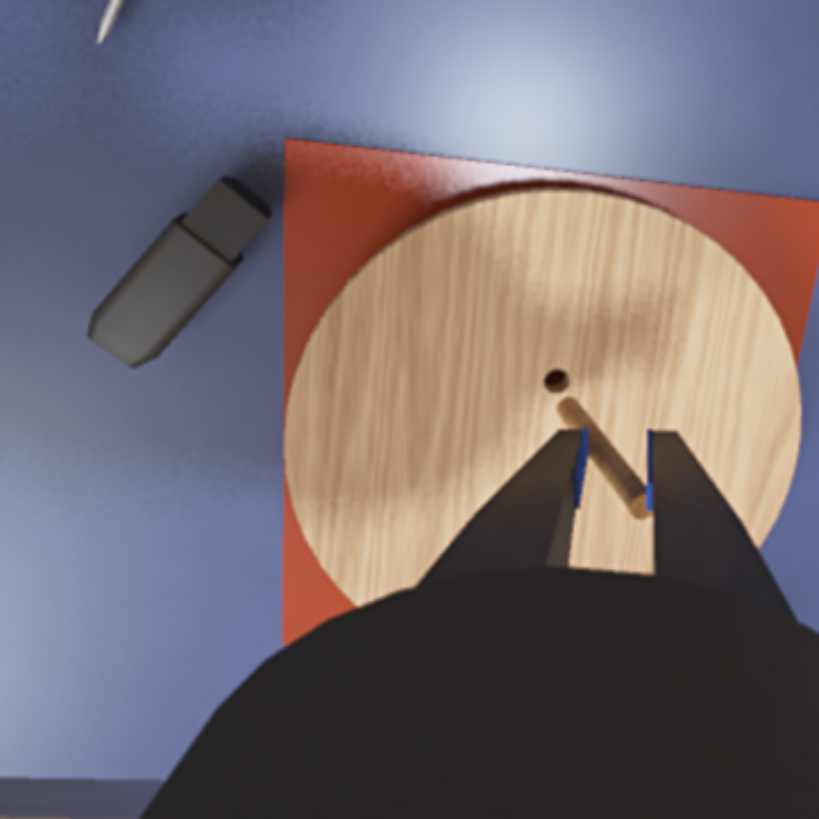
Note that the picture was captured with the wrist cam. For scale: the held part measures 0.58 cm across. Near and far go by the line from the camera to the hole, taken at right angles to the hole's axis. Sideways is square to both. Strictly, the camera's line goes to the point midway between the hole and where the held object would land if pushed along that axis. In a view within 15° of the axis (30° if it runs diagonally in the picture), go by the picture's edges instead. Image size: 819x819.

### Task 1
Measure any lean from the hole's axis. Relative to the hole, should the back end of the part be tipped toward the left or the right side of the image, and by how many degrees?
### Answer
Toward the left side, 7 degrees
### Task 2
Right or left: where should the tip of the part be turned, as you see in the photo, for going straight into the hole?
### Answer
right
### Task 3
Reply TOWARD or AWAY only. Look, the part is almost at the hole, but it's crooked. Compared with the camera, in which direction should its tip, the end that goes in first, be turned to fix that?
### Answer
AWAY
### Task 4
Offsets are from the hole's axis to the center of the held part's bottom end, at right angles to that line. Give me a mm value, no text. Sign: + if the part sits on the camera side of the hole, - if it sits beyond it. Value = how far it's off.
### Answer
3.0
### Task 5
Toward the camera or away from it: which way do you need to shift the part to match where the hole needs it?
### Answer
Away
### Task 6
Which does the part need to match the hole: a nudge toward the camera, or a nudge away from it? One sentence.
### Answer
It needs a nudge away from the camera.
